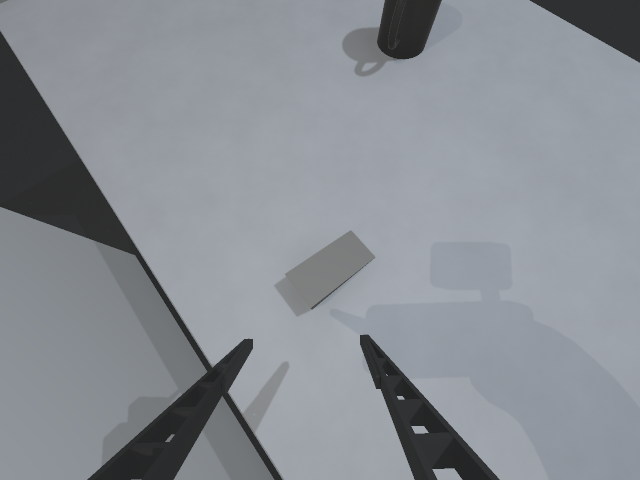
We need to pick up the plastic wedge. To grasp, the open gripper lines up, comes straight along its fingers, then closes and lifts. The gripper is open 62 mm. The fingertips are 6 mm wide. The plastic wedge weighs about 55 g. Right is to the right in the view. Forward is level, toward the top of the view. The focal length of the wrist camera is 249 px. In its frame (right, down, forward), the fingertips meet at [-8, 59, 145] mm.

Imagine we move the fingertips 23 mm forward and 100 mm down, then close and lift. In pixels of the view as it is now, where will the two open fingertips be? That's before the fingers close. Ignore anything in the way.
[282, 310] and [344, 308]

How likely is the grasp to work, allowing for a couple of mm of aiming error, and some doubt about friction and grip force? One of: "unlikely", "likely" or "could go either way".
unlikely
